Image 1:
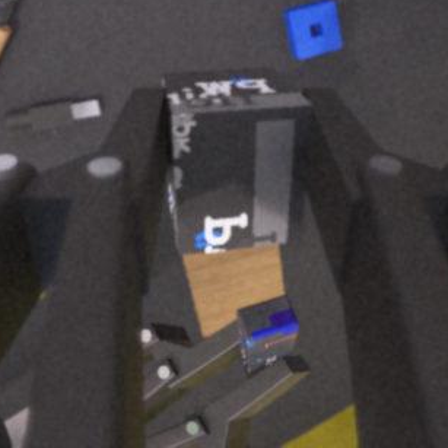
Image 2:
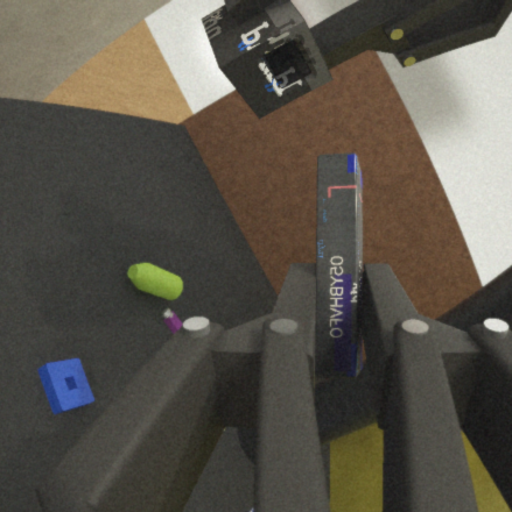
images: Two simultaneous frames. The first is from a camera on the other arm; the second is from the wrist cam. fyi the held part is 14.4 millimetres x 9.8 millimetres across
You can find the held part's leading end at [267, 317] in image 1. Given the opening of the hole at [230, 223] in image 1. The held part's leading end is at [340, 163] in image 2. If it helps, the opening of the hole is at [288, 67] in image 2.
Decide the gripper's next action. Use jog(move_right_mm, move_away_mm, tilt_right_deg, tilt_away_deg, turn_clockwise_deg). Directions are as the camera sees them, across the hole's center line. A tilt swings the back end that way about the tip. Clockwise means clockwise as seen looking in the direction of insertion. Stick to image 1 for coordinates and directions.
jog(-9.9, -2.8, -2, -26, -5)

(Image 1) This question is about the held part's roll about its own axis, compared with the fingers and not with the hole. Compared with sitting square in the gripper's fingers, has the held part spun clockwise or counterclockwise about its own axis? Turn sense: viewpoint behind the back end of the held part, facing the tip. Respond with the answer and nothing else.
Counterclockwise
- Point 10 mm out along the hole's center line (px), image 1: [229, 258]
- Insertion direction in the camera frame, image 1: [-0.01, -0.94, -0.33]
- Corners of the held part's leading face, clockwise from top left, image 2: [319, 154], [354, 152], [359, 171], [328, 172]
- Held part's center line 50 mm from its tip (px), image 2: [339, 358]
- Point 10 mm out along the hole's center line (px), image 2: [300, 87]
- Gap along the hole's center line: 31.6 mm
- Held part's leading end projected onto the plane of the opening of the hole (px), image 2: [300, 89]
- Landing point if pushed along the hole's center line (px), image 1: [274, 217]

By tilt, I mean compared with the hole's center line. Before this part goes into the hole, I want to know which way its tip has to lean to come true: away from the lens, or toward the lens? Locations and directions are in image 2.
Away from the lens

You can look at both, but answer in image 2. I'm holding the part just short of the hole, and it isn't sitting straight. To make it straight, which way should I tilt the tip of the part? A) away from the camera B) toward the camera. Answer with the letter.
A
